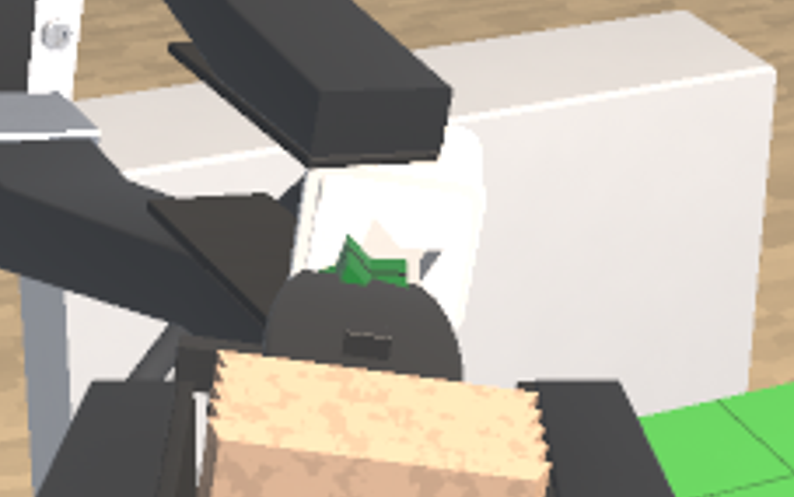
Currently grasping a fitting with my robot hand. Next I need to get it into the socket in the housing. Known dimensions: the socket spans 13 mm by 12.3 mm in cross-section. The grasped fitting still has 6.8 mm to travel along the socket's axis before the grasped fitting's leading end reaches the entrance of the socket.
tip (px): (357, 282)
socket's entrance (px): (383, 277)
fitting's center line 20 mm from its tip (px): (357, 365)
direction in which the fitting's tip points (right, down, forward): [-0.02, -0.31, 0.95]
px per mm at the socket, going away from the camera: 8.9
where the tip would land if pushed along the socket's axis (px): (358, 255)

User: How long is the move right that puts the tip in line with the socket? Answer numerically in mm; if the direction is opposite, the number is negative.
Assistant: 2.7

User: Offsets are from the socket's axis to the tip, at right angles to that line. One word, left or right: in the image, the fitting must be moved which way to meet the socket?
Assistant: right

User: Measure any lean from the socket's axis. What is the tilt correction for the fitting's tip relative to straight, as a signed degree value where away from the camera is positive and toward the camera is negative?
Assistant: -1.7°

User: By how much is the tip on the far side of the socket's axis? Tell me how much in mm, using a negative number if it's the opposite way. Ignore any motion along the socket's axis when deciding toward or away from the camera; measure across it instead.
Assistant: -2.4

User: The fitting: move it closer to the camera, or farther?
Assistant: Farther

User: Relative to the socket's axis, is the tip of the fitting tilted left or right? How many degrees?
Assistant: 1.4 deg left
